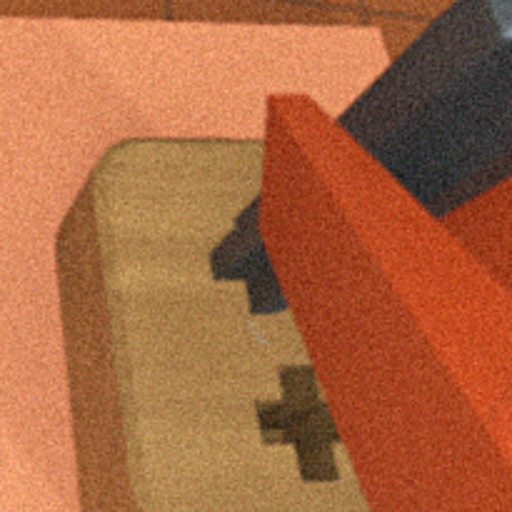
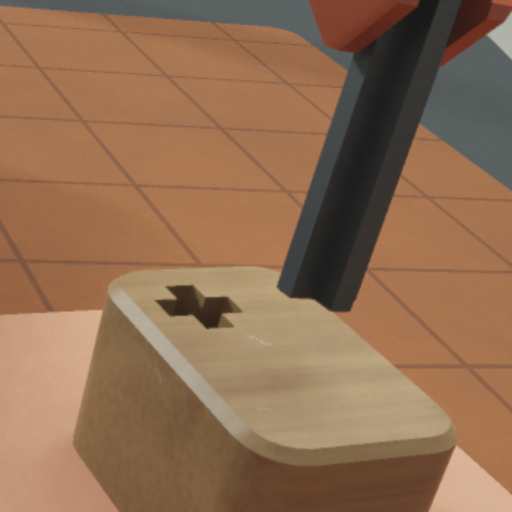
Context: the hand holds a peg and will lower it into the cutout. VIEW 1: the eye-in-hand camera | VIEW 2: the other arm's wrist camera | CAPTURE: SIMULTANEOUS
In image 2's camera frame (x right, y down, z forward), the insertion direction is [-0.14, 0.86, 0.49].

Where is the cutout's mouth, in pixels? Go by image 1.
(307, 421)
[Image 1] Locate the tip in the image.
(254, 266)
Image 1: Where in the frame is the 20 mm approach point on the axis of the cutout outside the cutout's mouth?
(366, 393)
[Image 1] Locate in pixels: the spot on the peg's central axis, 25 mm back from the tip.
(306, 225)
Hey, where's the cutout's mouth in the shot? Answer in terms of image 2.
(199, 306)
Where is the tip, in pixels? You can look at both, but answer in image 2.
(315, 296)
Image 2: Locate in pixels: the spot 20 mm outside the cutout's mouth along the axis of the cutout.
(226, 205)
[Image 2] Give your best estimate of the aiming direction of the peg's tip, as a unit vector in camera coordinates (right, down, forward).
[-0.21, 0.90, 0.38]
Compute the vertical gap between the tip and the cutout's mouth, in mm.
12.2
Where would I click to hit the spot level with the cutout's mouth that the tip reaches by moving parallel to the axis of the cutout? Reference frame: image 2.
(295, 358)
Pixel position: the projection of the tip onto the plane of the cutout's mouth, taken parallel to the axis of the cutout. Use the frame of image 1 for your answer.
(227, 289)
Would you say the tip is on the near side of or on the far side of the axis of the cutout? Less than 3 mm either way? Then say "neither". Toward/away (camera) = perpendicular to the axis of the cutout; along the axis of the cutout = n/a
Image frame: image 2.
Near side
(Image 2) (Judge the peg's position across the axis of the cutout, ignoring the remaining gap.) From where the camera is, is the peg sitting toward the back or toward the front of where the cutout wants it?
front
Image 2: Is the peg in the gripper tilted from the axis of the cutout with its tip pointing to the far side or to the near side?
Near side
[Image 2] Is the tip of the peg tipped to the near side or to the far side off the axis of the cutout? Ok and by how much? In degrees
8° to the near side
